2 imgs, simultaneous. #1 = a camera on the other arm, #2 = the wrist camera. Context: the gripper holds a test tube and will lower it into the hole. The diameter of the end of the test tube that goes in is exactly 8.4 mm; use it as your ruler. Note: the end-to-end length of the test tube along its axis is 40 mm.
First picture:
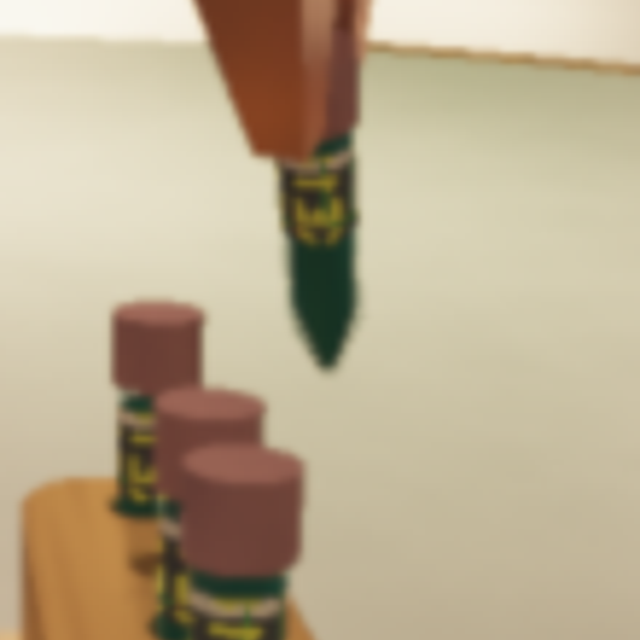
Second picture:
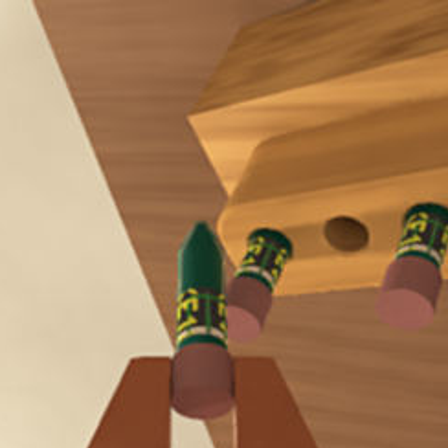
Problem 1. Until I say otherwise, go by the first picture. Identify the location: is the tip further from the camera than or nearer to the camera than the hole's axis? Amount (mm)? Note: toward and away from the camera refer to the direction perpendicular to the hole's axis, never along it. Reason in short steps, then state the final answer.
The first picture: tip at [328, 371], hole at [175, 561]
The second picture: tip at [201, 223], hole at [345, 236]
Let g be the gap along the axis, d the offset away from the first picture's camera, and s the offset to the right in the first picture
s ≈ 15.4 mm
In the first picture it looks 21.9 mm out along the axis: 0.93 g + 0.37 d - 0.02 s = 21.9
In the second picture it looks -25.7 mm across the axis (right is positive): -0.92 d - 0.4 s = -25.7
Solving: g = 15.4 mm, d = 21.2 mm
So: further, 21.2 mm
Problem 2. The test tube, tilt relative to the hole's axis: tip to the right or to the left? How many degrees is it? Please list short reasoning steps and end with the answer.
Tip at [328, 371]
20 mm back along its center line: [319, 216]
If it were straight, that would be at [339, 195]
The difference has a component of 20.9 px to the left
At about 9.34 px/mm, that's 20.9 / 9.34 = 2.2 mm
Its tail end leans asin(2.2 / 20) = 6° that way, so its tip points to the right
So: right, 6 degrees
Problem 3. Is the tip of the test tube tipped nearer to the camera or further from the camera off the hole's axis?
further
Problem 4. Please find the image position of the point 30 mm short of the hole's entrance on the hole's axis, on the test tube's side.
[185, 278]
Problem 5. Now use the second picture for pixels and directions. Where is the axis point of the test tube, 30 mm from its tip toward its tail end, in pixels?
[202, 353]
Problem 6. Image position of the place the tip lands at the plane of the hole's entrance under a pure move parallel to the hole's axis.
[228, 171]
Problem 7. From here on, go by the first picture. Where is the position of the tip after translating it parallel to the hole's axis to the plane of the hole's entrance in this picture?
[320, 499]
